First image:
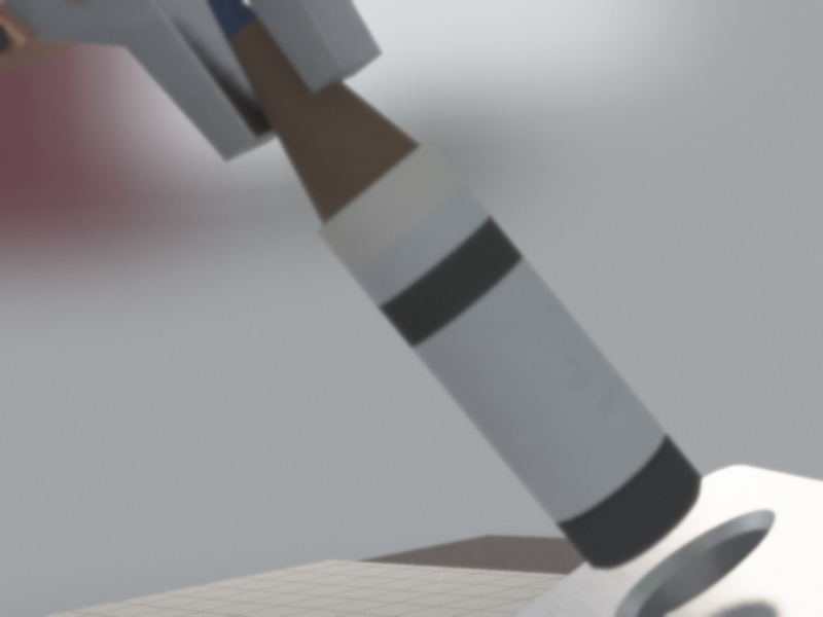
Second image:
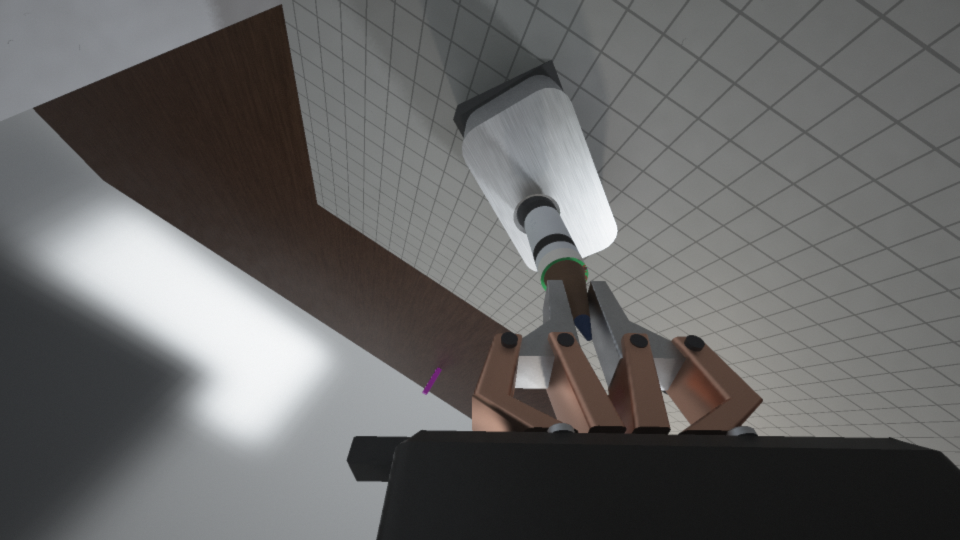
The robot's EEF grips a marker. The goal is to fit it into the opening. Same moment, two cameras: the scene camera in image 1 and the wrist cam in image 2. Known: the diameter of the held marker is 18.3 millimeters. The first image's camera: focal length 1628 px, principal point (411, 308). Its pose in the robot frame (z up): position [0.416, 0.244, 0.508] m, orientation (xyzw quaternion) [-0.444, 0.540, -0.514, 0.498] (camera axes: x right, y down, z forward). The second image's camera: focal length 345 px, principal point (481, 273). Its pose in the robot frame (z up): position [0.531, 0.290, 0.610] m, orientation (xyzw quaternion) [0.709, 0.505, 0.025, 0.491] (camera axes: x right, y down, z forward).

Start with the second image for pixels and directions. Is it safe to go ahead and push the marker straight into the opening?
Not yet. Swing the marker's tail end 3° to the left and 3° away from the viewer, pivoting on its leading end. Move the marker 1.5 mm to the left and 4.3 mm away from the viewer. Then guide it straight in.
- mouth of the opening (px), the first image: (694, 566)
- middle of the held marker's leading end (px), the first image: (650, 527)
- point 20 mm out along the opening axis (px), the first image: (605, 442)
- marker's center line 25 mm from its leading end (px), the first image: (527, 376)
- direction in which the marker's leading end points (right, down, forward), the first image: [0.63, 0.77, 0.08]
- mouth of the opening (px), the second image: (536, 215)
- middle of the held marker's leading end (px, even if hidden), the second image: (539, 215)
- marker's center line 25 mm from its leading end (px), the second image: (548, 238)
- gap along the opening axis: 8.5 mm
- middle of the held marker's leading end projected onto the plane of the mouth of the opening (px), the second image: (537, 208)
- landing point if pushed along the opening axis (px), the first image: (689, 581)
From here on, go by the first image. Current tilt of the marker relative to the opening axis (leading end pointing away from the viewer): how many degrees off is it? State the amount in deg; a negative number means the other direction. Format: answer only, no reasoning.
3
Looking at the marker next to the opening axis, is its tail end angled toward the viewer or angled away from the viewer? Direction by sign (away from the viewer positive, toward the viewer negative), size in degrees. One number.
-3
